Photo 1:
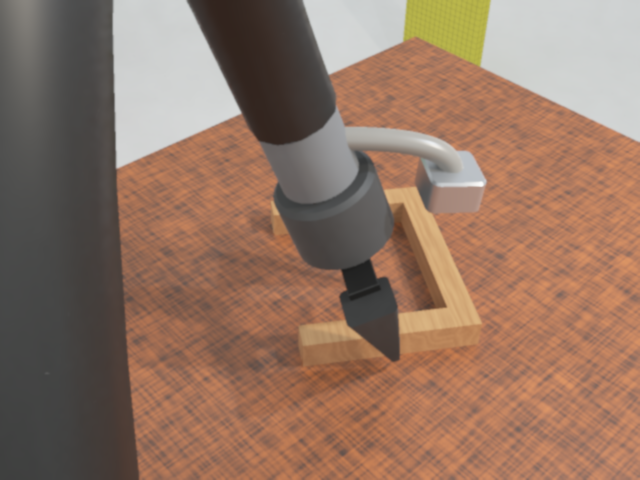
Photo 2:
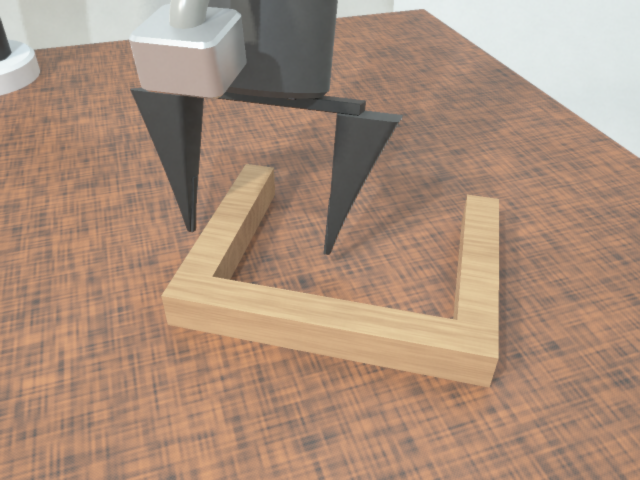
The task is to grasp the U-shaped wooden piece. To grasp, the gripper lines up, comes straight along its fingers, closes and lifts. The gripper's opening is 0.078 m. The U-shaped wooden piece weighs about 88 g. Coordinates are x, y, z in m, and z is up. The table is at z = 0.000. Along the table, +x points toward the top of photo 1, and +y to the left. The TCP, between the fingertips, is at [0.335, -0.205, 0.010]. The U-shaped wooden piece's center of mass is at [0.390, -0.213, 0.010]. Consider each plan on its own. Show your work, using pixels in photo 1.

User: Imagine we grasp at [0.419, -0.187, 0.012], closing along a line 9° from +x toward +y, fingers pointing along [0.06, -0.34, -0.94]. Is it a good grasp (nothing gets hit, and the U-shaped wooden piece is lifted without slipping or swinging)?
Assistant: Open fingertips: [344, 207] and [364, 271]
Their height above the table: 0.012 m
Way in: a finger hits the U-shaped wooden piece at [339, 199].
Answer: No.

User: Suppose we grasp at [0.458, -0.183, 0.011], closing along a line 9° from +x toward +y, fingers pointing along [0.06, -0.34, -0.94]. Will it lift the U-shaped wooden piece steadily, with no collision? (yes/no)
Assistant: Open fingertips: [338, 180] and [356, 238]
Their height above the table: 0.011 m
Way in: clear.
The fingers overlap it by 0.011 m from their tips.
Width at the pads: 0.018 m
Once gripped, the pads press on it head-on.
Weight: about 88 g
Center of mass: [389, 265]
The pads can hold that.
Answer: yes

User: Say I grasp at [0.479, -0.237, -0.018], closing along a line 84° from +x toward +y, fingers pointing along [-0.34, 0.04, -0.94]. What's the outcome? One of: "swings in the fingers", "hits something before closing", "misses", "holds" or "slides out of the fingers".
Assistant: Open fingertips: [362, 217] and [452, 224]
Their height above the table: -0.018 m
Way in: a finger hits the table at [456, 202].
Answer: hits something before closing

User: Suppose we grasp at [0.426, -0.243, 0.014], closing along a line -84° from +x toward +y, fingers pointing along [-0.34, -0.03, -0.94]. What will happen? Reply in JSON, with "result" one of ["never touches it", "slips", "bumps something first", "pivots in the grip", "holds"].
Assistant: Open fingertips: [375, 234] and [472, 229]
Their height above the table: 0.014 m
Way in: clear.
The fingers overlap it by 0.008 m from their tips.
Width at the pads: 0.018 m
Once gripped, the pads press on it about 5° from head-on.
Weight: about 88 g
Center of mass: [389, 265]
The pads can hold that.
Answer: {"result": "holds"}

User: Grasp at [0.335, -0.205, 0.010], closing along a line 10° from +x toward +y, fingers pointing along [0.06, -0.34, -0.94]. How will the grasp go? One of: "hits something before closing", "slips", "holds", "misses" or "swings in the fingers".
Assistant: Open fingertips: [370, 280] and [395, 357]
Their height above the table: 0.010 m
Way in: clear.
The fingers overlap it by 0.012 m from their tips.
Width at the pads: 0.018 m
Once gripped, the pads press on it head-on.
Weight: about 88 g
Center of mass: [389, 265]
The pads can hold that.
Answer: holds

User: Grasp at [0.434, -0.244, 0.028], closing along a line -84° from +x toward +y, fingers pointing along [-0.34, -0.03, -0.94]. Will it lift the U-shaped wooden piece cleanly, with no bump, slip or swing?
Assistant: Open fingertips: [376, 213] and [473, 208]
Their height above the table: 0.028 m
Way in: clear.
Between the pads: nothing. They close 0.007 m short of it.
Answer: No

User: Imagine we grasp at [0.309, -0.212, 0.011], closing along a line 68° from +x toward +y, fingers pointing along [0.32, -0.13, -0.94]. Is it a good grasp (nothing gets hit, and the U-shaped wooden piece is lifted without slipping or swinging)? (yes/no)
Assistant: Open fingertips: [342, 325] and [449, 358]
Their height above the table: 0.011 m
Way in: a finger hits the U-shaped wooden piece at [338, 321].
Answer: no
